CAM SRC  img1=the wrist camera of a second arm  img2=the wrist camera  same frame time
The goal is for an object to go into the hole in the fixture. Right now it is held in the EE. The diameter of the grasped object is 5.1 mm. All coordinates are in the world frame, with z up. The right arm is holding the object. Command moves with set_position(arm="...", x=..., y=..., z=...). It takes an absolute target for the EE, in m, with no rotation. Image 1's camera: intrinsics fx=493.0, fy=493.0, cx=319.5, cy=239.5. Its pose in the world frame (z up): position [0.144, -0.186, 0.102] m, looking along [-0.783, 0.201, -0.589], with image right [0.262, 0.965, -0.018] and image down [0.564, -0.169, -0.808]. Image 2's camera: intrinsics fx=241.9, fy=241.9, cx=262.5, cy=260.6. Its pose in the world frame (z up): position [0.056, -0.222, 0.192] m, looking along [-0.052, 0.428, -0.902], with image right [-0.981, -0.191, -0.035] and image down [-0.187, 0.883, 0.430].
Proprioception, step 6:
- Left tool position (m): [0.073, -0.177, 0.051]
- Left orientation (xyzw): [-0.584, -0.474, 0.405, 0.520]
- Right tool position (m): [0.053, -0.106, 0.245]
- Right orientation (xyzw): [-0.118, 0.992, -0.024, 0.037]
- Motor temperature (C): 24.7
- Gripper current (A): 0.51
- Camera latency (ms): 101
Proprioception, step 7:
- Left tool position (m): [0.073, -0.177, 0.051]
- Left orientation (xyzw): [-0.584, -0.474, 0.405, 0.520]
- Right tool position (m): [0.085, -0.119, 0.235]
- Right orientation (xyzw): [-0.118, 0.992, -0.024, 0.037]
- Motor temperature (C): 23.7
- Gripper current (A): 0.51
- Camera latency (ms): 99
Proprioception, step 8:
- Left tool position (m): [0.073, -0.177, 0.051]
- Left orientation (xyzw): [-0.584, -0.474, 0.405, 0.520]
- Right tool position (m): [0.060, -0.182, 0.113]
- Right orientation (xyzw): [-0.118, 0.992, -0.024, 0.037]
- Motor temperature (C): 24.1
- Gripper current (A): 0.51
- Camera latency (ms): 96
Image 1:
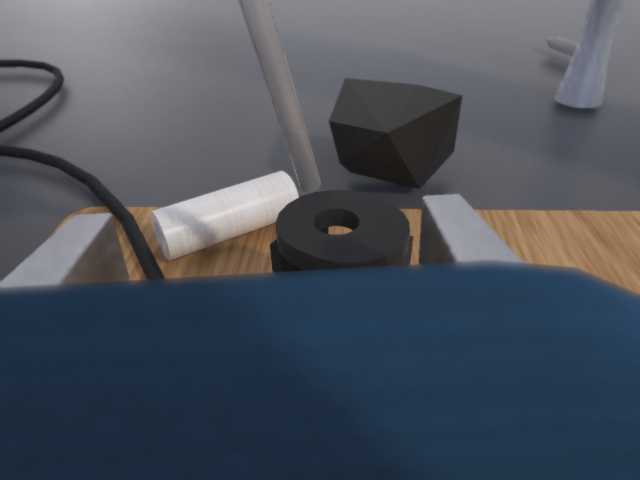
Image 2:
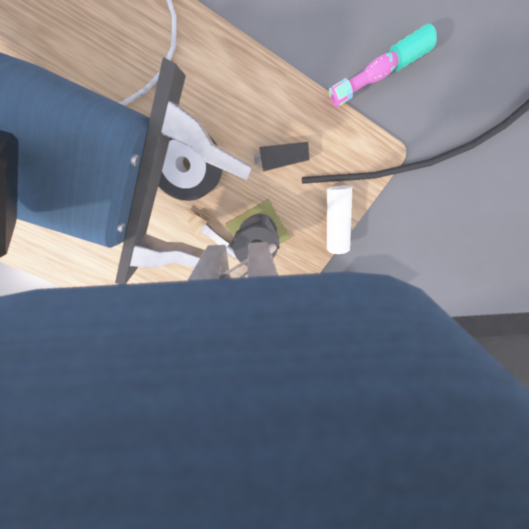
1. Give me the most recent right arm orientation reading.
[-0.118, 0.992, -0.024, 0.037]
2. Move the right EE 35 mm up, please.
set_position(arm="right", x=0.060, y=-0.182, z=0.148)
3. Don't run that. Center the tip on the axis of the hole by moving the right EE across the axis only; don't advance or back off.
set_position(arm="right", x=0.070, y=-0.179, z=0.113)
